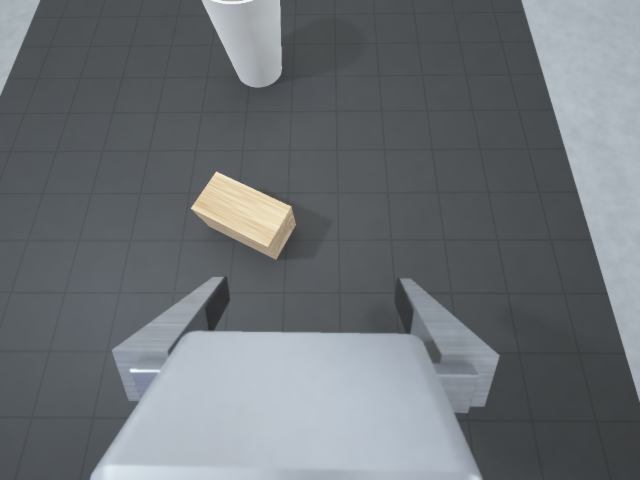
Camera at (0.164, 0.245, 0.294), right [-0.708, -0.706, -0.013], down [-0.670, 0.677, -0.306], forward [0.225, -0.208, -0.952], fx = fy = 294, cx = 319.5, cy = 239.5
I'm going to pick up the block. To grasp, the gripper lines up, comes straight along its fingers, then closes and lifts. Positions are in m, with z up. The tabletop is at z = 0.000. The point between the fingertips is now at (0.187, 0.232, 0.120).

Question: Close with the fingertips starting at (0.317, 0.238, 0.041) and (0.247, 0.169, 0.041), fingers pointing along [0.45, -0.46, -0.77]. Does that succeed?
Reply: No.
